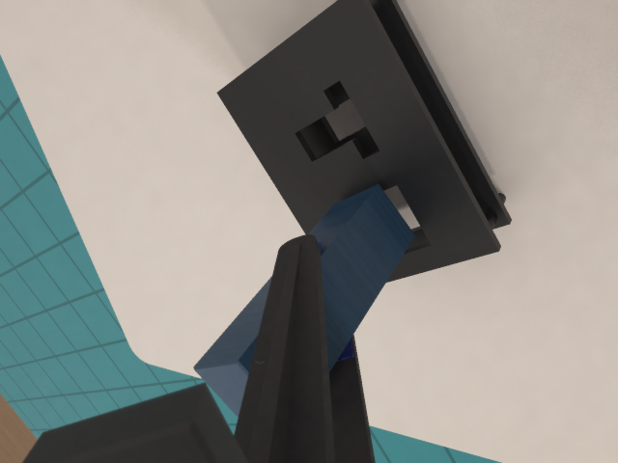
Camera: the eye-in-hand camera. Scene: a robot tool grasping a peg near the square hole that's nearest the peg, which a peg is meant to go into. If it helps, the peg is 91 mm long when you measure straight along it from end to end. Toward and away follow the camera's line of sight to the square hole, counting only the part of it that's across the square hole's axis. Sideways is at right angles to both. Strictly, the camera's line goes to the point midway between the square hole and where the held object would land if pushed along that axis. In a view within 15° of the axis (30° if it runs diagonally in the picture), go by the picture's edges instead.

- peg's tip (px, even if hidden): (374, 218)
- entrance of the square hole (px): (385, 226)
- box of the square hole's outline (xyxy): [342, 185, 431, 263]
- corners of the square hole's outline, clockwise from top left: (342, 208), (396, 185), (431, 245), (375, 263)
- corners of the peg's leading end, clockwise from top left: (336, 204), (379, 184), (414, 233), (369, 248)
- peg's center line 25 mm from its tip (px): (345, 256)
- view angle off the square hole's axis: 37 deg
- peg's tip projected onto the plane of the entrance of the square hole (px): (377, 215)
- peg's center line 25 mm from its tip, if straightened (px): (348, 249)
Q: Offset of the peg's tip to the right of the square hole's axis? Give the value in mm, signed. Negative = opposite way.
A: -6
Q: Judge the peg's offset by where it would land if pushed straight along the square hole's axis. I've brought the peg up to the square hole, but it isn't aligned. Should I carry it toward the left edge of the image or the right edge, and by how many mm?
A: The right edge, 6 mm
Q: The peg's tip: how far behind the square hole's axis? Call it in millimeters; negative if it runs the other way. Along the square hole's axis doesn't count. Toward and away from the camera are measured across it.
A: -2
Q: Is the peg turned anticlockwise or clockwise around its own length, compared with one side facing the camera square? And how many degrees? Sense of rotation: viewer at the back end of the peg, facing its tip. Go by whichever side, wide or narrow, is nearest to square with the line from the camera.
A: clockwise, 24 deg
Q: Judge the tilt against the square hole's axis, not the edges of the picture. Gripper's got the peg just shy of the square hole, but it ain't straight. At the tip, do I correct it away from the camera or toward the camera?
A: Away
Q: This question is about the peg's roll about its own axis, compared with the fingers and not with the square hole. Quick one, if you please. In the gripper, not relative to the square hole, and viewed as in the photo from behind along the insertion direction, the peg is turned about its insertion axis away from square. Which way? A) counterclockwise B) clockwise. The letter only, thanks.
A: A
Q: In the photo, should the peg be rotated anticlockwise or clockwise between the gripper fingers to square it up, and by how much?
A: It should be rotated 15° clockwise between the fingers.
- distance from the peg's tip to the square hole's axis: 6 mm
